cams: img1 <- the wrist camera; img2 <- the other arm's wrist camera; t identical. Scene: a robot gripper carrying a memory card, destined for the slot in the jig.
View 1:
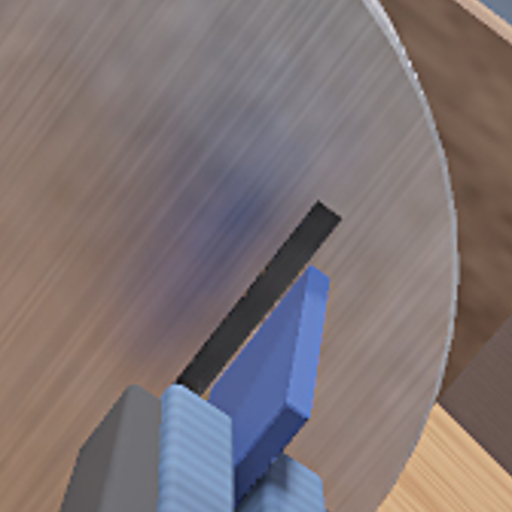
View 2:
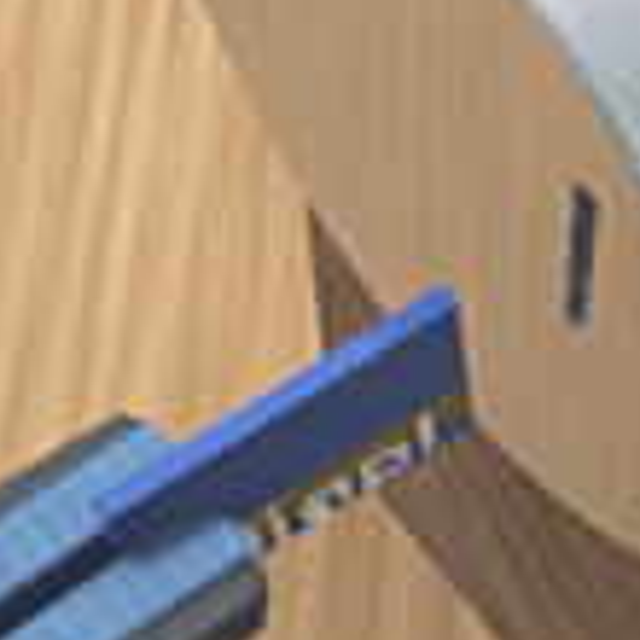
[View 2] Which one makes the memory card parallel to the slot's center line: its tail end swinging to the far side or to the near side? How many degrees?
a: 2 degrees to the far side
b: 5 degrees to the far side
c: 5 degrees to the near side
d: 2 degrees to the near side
c
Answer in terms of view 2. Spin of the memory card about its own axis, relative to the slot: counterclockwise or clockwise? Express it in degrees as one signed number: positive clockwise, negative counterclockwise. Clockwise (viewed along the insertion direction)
-1
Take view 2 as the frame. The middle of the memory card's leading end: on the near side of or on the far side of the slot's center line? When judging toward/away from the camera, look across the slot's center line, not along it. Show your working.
View 2: leading end at (461, 356), slot at (580, 264)
View 1: leading end at (238, 372), slot at (249, 311)
Let g be the gap along the axis, d the offset away from view 2's camera, and s the offset downward in view 2
s ≈ 0.7 mm
In view 2 it looks 12.1 mm out along the axis: 0.95 g + 0.32 d = 12.1
In view 1 it looks -1.1 mm across the axis (right is positive): -0.87 d + 0.5 s = -1.1
Solving: g = 12.2 mm, d = 1.7 mm
Answer: Far side
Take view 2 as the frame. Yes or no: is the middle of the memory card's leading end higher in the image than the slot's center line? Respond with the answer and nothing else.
No
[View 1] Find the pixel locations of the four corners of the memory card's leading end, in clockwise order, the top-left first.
(310, 263), (330, 277), (170, 476), (151, 463)
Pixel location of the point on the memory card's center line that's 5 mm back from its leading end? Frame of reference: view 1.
(233, 393)
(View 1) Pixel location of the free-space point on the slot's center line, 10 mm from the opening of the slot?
(250, 348)
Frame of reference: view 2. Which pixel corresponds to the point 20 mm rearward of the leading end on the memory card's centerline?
(251, 485)
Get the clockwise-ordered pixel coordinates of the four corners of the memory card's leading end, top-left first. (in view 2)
(445, 282), (460, 302), (476, 423), (462, 404)
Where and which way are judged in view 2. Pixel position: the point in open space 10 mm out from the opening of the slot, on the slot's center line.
(482, 331)
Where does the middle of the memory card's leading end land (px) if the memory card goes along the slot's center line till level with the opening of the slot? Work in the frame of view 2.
(579, 275)
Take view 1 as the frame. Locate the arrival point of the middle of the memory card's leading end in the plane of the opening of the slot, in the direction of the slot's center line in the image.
(237, 326)
